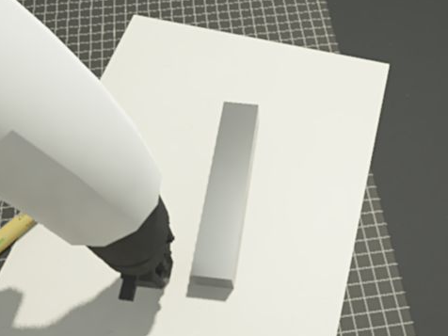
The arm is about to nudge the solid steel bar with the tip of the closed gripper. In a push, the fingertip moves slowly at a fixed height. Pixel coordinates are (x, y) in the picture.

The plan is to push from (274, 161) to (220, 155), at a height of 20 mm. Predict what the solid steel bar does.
It slides, and turns counterclockwise by about 25° (seen from above).
